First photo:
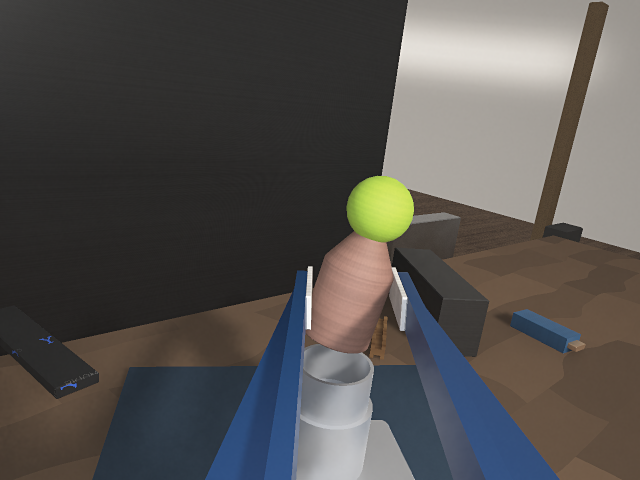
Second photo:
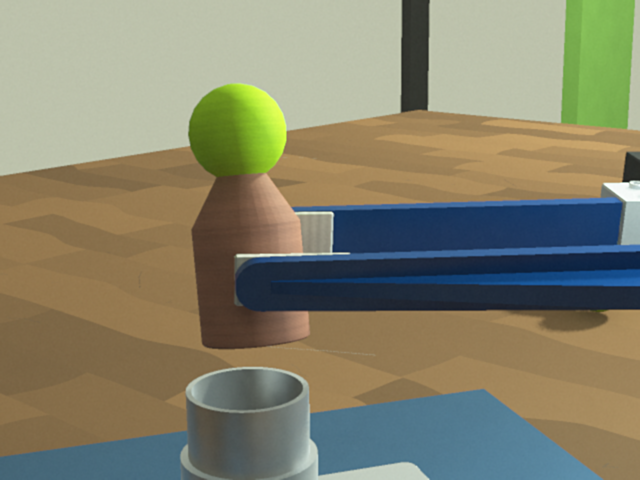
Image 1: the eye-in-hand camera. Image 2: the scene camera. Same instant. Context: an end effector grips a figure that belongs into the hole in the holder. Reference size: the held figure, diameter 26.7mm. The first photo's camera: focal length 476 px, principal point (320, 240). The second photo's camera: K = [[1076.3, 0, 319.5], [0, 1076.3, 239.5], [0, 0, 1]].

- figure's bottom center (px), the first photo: (334, 335)
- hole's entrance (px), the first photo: (335, 362)
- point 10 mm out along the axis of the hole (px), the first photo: (338, 340)
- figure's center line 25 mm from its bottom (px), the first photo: (356, 275)
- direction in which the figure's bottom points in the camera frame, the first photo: [-0.31, 0.92, 0.22]
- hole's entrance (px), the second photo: (247, 388)
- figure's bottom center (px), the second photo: (256, 340)
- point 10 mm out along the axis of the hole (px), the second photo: (246, 350)
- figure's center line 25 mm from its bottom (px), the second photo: (247, 239)
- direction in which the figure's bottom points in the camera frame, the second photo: [0.09, 1.00, 0.05]
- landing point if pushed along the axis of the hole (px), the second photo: (257, 390)
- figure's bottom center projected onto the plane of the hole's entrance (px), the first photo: (330, 365)
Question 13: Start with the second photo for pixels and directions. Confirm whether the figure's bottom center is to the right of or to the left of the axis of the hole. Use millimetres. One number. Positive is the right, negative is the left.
2
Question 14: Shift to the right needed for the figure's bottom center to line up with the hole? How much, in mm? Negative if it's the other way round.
-2
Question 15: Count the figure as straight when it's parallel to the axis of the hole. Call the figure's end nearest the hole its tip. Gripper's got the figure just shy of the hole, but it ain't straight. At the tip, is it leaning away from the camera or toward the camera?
Toward
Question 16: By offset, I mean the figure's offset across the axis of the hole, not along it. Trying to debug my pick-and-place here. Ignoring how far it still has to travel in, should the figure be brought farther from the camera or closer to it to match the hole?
Farther
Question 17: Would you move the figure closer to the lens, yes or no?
No
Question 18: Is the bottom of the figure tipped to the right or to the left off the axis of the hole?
right
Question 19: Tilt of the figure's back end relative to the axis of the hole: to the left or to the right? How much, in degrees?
3.7° left
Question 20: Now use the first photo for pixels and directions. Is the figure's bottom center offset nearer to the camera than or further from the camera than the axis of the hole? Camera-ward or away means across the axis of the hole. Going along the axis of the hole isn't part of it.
nearer
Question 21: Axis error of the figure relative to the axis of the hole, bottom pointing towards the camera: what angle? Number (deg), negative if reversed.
4.2
